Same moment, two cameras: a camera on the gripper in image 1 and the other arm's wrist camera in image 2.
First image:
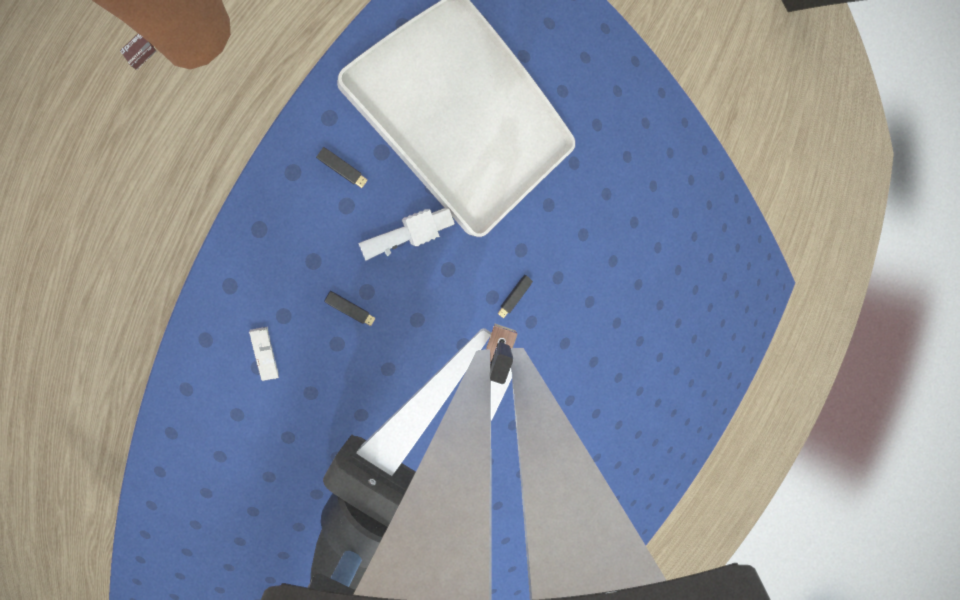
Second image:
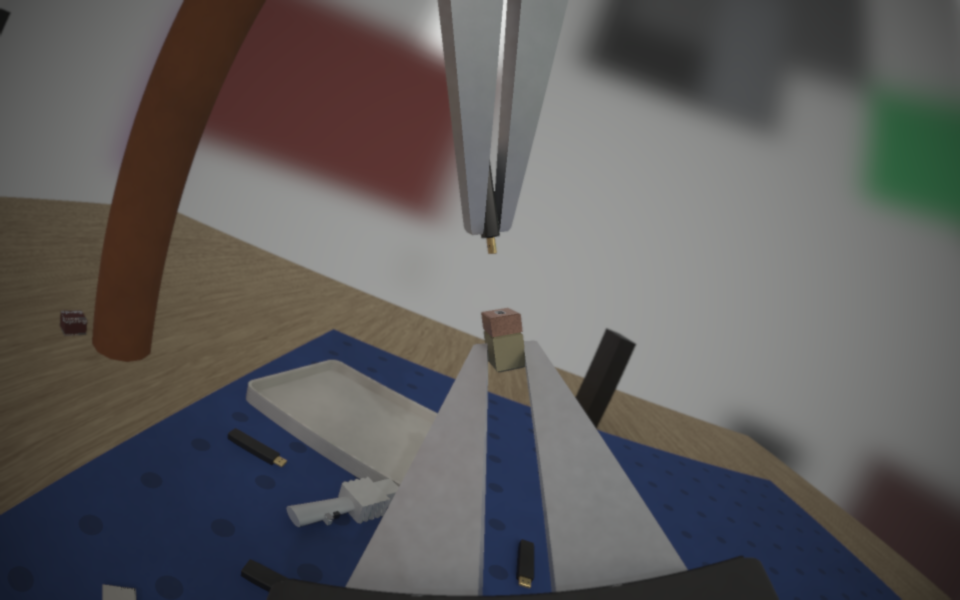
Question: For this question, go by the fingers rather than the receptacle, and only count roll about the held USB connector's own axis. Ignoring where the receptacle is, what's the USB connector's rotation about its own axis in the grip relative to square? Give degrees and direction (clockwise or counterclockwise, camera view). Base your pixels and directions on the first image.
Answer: 22° clockwise
